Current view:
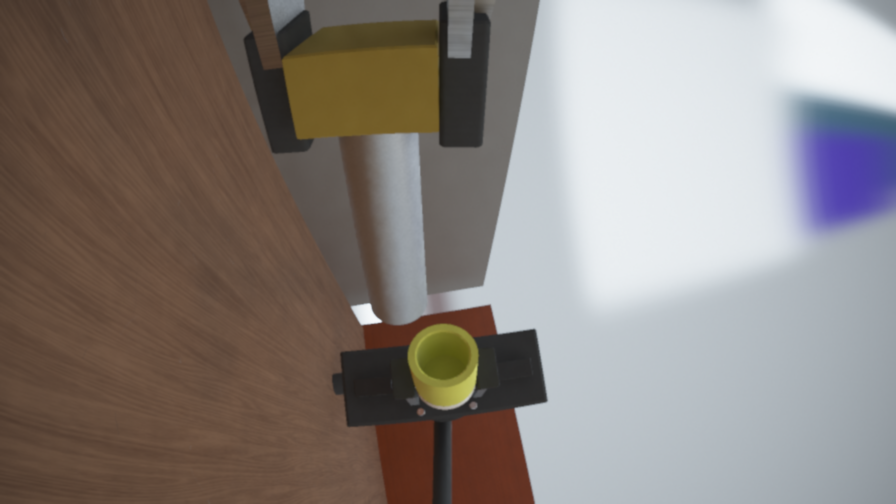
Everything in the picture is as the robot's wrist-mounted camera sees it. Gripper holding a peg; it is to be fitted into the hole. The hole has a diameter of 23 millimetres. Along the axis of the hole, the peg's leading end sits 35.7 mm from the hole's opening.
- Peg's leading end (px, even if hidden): (399, 305)
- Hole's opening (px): (443, 354)
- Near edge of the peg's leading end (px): (401, 323)
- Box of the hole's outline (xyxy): [416, 331, 469, 379]
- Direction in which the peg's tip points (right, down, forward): [0.00, 0.74, 0.67]
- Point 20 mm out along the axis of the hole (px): (441, 333)
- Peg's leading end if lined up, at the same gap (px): (439, 313)
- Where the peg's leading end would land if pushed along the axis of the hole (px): (409, 347)
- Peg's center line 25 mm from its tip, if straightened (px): (389, 264)

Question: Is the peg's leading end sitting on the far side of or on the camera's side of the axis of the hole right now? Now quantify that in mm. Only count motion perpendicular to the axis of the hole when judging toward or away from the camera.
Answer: 5.7 mm to the far side

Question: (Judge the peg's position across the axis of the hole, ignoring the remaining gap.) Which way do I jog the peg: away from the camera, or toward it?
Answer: toward

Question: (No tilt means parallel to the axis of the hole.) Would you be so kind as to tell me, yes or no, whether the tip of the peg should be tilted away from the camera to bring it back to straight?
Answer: Yes

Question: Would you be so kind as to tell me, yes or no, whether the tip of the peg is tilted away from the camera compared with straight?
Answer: No
